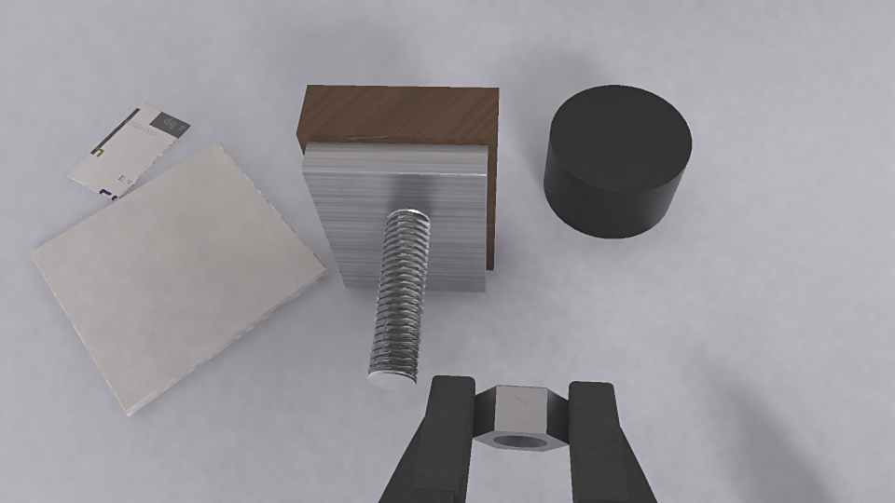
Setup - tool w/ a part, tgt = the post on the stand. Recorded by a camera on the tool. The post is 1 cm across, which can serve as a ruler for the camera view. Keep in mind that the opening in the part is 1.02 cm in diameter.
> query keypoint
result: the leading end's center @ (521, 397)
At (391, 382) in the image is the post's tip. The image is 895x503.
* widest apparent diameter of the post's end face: 50 px
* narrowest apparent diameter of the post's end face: 17 px
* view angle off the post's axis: 71°
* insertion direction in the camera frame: [0.06, -0.86, 0.51]
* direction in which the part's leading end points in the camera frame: [0.08, -0.88, 0.46]
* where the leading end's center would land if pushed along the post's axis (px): (521, 393)

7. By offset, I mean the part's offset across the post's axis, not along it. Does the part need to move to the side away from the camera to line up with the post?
No

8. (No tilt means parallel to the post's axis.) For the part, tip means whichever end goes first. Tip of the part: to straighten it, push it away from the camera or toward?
Away

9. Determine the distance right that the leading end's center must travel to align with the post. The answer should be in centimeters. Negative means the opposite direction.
-2.53

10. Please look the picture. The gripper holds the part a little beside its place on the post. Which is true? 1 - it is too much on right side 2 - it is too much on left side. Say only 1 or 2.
1
